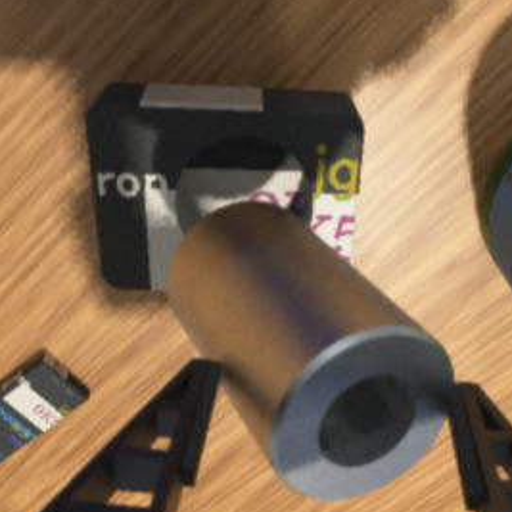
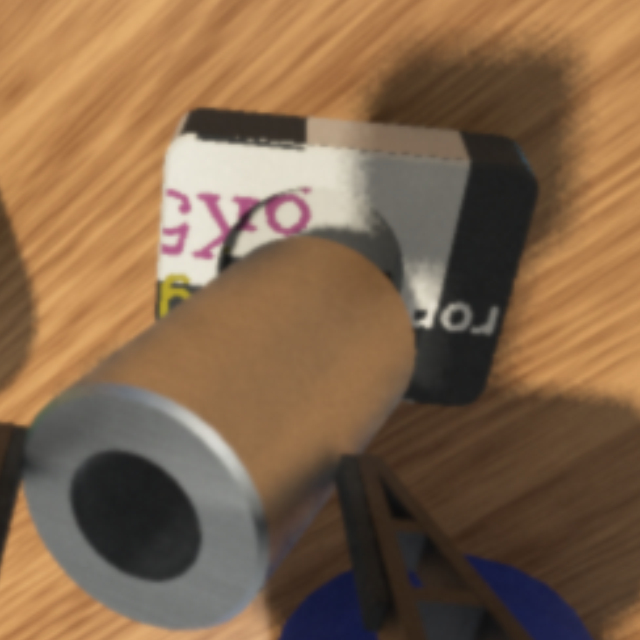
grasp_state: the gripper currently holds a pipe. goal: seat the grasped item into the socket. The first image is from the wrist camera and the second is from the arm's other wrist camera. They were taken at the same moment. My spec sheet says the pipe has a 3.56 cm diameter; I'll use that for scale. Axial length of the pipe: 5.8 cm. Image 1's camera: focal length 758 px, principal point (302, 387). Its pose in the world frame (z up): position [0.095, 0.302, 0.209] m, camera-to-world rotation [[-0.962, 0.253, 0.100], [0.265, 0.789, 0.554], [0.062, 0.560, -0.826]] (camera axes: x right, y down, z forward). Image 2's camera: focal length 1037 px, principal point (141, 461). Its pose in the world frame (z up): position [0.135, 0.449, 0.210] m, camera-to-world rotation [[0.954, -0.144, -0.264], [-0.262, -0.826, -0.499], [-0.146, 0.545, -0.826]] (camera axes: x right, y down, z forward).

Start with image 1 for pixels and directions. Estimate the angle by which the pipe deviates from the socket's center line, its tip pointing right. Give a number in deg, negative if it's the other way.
-21
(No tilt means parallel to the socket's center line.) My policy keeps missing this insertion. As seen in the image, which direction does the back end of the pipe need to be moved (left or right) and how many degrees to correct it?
Left, 21 degrees
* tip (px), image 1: (244, 276)
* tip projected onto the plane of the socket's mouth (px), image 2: (311, 261)
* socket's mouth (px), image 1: (244, 206)
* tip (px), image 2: (308, 340)
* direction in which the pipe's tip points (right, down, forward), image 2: [0.49, -0.46, 0.74]
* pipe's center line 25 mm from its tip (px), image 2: (245, 404)
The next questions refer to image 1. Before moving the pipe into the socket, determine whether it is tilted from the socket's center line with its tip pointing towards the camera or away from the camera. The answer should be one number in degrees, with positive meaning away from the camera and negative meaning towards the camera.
0
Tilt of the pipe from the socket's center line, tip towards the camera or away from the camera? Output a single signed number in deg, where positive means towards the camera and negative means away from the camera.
0
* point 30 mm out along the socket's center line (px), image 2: (306, 347)
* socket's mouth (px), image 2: (308, 277)
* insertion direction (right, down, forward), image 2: [0.15, -0.54, 0.83]
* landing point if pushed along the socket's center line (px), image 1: (244, 219)
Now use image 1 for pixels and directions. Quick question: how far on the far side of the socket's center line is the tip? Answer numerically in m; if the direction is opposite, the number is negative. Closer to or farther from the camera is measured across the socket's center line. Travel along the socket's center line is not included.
+0.003
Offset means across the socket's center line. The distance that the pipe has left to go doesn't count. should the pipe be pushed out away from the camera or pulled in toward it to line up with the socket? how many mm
pulled in toward the camera, 3 mm
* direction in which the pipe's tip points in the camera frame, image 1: [-0.42, -0.53, 0.74]
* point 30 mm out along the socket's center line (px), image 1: (244, 254)
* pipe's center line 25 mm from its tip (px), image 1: (288, 329)
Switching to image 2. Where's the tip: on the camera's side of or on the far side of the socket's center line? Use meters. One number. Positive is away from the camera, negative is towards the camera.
-0.003
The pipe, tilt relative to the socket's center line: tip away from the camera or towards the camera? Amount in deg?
3 degrees away
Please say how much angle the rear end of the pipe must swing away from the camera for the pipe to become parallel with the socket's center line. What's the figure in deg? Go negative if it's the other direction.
+3
